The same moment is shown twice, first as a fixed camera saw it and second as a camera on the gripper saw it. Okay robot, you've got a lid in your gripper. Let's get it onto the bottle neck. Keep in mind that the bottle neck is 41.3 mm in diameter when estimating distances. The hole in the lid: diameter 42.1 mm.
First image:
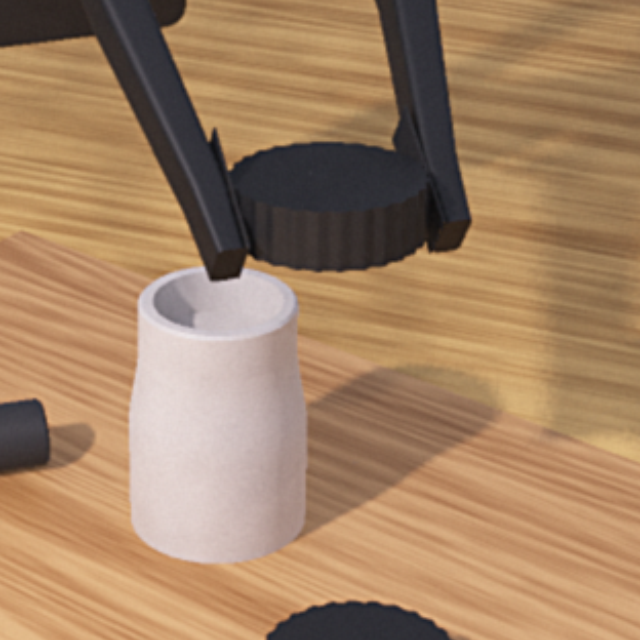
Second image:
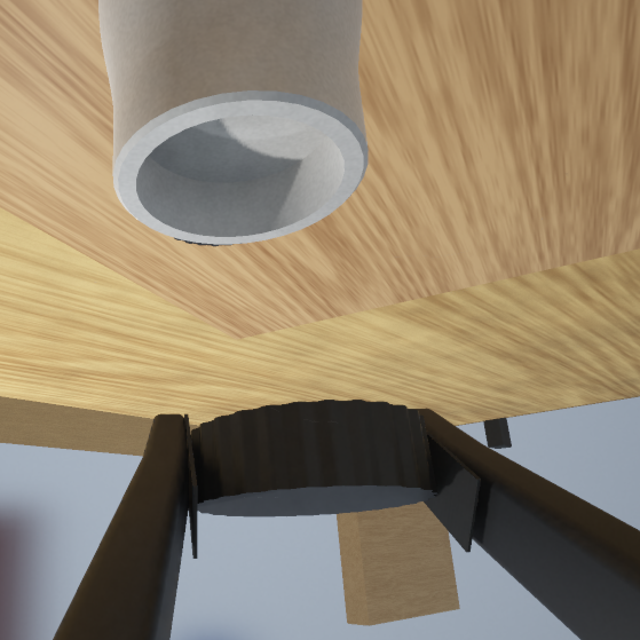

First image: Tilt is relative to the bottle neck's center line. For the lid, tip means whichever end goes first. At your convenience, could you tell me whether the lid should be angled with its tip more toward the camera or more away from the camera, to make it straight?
Away
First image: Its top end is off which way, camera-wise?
Away from the camera.
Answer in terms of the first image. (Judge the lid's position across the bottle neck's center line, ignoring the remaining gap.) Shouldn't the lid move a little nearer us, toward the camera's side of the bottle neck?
No
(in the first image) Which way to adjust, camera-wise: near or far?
Far.
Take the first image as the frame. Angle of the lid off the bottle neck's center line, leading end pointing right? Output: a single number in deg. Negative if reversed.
1
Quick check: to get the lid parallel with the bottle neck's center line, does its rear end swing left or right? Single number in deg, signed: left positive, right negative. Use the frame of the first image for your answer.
-1
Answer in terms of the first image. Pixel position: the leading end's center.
[327, 233]
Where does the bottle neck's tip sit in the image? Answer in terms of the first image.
[218, 300]
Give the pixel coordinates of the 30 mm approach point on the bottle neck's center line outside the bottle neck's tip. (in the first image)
[218, 194]
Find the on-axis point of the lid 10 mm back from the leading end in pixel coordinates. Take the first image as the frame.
[328, 194]
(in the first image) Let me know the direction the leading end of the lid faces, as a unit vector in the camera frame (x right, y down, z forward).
[0.00, 0.92, 0.40]
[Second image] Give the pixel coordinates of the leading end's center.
[302, 432]
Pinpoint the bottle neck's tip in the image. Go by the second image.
[238, 186]
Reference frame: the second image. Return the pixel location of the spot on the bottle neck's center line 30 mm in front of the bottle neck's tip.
[249, 359]
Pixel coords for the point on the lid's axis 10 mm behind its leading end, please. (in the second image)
[307, 480]
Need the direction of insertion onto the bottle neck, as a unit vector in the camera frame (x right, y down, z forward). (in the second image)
[-0.02, -0.96, 0.29]
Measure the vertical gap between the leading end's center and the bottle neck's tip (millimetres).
34
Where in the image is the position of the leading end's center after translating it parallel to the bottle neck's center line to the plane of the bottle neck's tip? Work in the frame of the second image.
[289, 282]
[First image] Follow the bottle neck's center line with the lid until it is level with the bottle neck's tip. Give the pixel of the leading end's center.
[324, 360]
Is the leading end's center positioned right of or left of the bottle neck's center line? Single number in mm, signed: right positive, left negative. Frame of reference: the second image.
8
